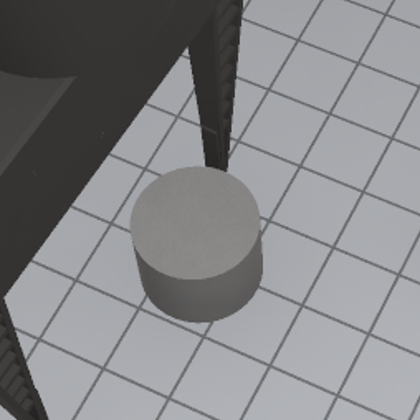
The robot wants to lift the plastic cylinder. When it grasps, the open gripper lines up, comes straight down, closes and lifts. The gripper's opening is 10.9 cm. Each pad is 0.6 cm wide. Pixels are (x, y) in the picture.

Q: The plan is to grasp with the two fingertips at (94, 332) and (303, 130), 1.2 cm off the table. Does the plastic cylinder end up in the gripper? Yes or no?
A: Yes
